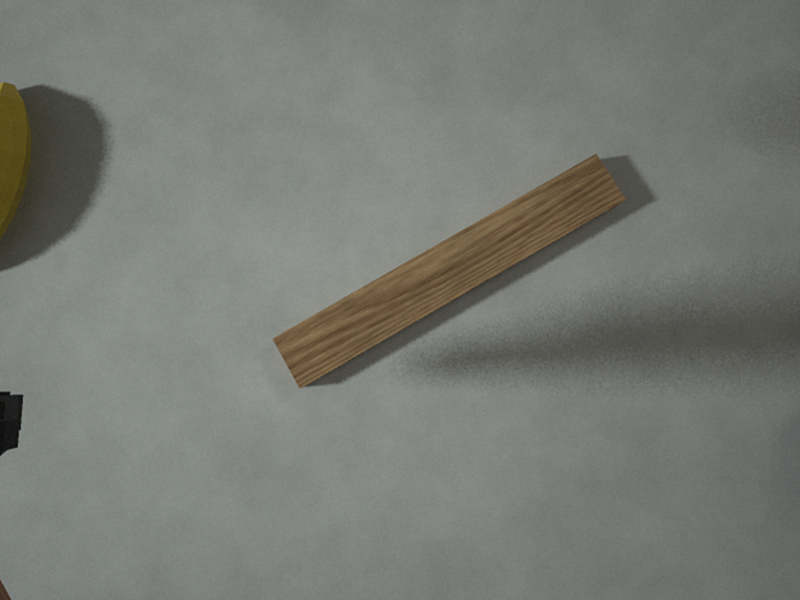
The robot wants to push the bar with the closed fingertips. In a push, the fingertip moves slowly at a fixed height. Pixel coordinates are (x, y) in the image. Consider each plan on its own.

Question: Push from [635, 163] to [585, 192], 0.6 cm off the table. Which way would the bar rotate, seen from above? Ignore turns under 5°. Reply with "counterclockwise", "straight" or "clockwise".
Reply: straight

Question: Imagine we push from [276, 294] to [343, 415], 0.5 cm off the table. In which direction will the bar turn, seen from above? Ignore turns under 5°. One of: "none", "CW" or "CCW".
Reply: CCW

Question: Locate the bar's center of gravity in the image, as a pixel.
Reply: [450, 269]

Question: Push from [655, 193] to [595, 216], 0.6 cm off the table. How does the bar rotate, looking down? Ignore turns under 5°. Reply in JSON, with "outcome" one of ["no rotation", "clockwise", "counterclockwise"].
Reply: {"outcome": "no rotation"}

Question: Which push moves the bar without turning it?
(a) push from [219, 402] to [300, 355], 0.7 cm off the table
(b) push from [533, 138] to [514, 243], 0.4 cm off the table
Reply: (a)

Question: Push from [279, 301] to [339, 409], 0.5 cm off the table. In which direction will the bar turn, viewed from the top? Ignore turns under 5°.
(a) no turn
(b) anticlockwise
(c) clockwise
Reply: b

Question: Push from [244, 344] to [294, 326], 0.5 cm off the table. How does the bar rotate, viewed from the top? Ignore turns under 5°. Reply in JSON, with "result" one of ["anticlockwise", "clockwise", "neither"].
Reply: {"result": "neither"}

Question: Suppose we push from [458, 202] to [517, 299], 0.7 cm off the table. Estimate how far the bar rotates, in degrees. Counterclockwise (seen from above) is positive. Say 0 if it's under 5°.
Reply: -30

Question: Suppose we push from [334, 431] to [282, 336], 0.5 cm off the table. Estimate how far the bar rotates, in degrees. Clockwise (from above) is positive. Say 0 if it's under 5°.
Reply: 15

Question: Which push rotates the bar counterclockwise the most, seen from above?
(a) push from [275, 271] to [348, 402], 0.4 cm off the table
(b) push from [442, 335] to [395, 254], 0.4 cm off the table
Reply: (a)
